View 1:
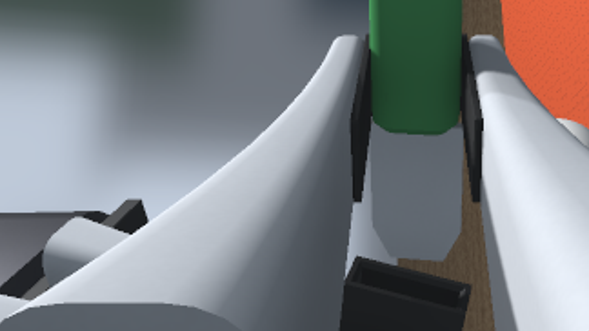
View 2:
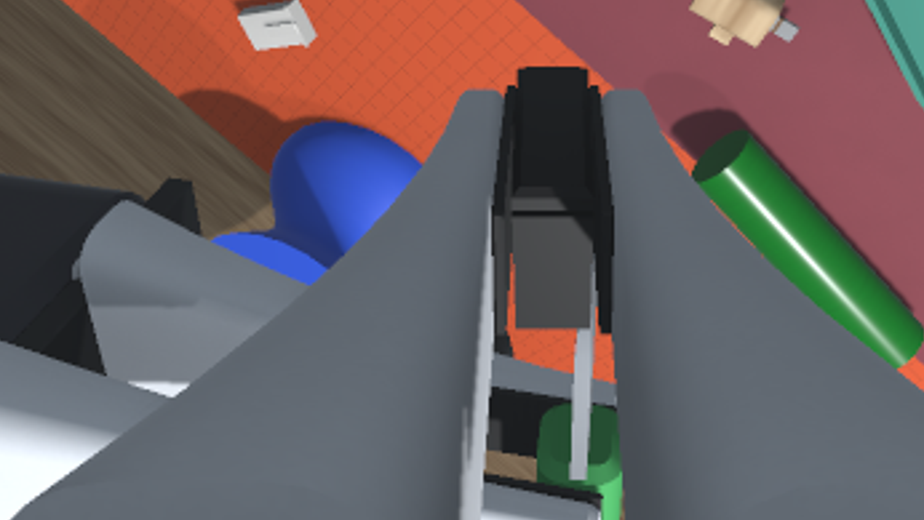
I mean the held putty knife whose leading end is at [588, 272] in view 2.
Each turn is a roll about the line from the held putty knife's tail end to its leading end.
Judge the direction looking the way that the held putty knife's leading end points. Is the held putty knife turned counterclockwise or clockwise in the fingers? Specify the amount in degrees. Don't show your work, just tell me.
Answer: clockwise, 7 deg
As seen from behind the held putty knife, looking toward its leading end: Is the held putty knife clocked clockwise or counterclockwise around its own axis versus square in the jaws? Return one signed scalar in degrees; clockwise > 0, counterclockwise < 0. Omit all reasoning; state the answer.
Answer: +7
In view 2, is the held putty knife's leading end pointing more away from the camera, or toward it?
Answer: toward
